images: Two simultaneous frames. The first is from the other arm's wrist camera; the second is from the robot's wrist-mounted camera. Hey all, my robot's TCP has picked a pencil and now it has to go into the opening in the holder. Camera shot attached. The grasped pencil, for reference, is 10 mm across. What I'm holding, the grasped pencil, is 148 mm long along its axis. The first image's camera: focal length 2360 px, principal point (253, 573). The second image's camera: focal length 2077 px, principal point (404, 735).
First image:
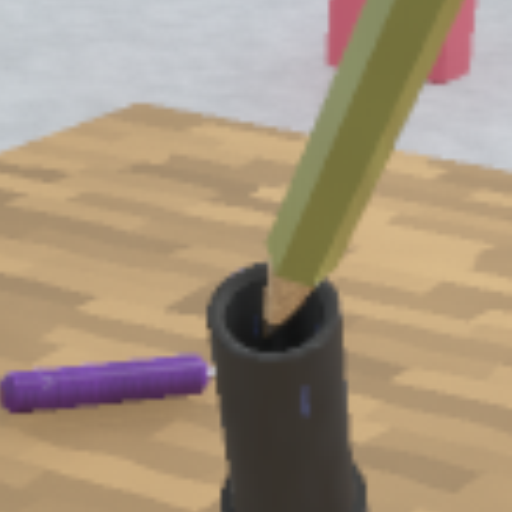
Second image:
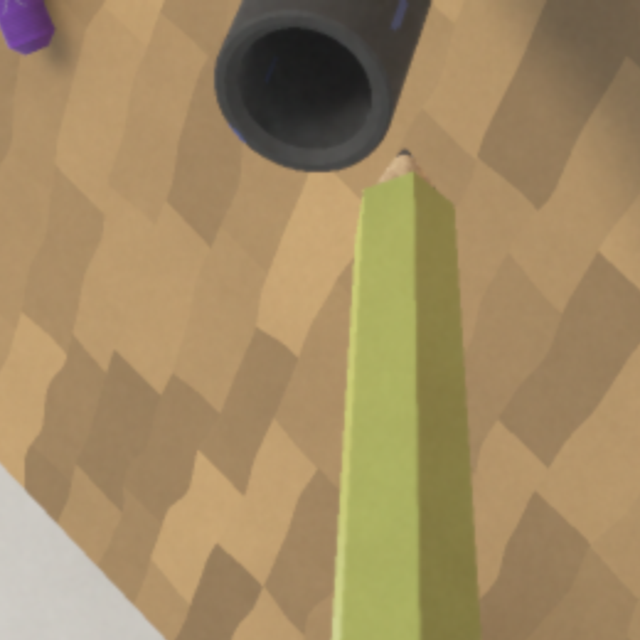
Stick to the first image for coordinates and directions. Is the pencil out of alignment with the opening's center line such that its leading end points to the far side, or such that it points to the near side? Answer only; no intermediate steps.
Far side
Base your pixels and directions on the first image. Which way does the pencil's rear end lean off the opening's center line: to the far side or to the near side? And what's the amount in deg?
Near side, 13.7°
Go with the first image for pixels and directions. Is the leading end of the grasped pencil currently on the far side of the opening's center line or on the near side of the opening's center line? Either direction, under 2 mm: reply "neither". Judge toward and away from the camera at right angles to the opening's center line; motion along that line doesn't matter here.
Near side
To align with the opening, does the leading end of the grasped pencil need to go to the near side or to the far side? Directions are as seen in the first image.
Far side
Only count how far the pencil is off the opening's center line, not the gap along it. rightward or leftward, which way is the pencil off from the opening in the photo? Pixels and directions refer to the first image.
leftward
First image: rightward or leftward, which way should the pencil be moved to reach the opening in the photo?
rightward
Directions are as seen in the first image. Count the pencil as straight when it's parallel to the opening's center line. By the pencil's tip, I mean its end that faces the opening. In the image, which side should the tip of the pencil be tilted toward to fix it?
Right
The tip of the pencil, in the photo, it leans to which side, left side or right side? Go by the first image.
left
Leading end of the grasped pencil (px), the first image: (266, 333)
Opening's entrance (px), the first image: (273, 309)
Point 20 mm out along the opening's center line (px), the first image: (263, 213)
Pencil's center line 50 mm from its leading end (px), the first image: (354, 135)
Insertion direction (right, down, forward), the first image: [0.08, 0.58, 0.81]
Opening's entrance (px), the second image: (302, 96)
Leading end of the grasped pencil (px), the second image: (404, 153)
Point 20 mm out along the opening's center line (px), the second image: (259, 206)
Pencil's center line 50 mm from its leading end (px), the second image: (404, 336)
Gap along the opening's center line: 0.96 cm
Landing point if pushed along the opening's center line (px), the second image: (421, 101)
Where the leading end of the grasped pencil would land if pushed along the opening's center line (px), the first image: (271, 377)
